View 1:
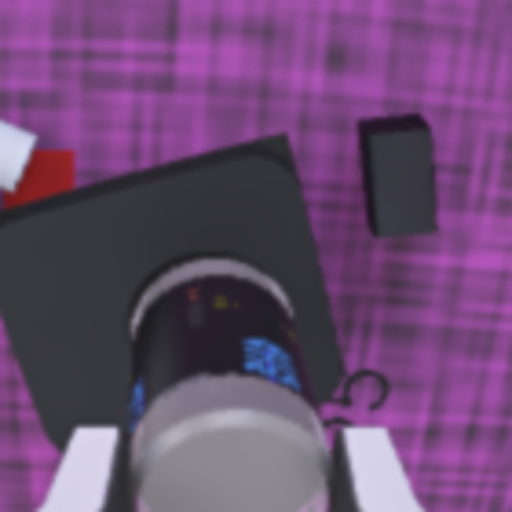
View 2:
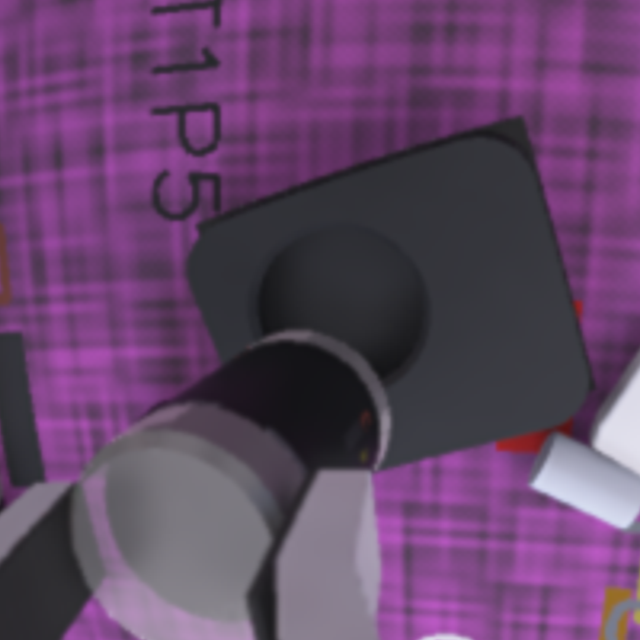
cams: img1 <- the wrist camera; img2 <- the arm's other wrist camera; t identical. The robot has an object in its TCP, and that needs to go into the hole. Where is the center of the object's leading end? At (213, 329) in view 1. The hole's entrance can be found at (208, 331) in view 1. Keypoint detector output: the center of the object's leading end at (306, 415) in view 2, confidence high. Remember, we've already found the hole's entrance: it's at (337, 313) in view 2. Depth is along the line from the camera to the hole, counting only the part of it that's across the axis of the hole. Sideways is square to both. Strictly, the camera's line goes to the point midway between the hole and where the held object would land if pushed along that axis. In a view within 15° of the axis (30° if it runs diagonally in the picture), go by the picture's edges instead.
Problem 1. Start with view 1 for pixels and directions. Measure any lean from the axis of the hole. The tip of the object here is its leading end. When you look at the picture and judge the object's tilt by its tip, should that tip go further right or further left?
The tip should go further right.

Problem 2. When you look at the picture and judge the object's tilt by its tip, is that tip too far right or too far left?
The tip is too far left.

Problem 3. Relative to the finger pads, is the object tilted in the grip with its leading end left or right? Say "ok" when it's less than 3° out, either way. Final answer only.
left

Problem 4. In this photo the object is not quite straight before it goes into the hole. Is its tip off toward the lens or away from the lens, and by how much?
Toward the lens, 6°

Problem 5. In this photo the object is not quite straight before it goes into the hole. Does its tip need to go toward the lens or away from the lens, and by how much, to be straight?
Away from the lens, 6°

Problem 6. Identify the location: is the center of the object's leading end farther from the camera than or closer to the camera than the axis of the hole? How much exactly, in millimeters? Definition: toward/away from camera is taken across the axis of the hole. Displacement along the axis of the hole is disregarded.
13 mm closer

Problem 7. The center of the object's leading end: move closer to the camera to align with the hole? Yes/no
no
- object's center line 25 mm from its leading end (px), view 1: (219, 383)
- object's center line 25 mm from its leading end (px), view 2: (266, 456)
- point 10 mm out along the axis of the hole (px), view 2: (328, 326)
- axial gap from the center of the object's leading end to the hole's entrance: 32 mm
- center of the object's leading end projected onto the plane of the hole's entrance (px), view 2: (335, 363)
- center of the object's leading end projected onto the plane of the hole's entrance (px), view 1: (214, 286)
